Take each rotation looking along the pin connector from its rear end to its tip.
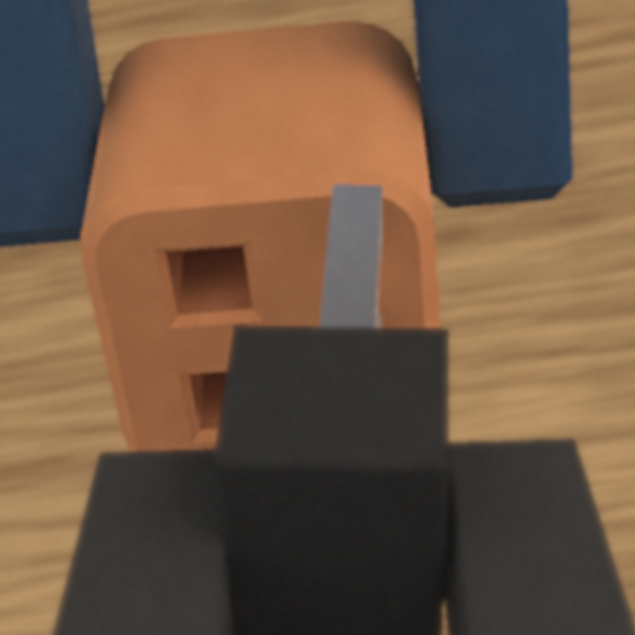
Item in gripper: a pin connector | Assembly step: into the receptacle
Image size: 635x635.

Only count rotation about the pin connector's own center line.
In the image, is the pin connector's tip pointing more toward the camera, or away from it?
Away
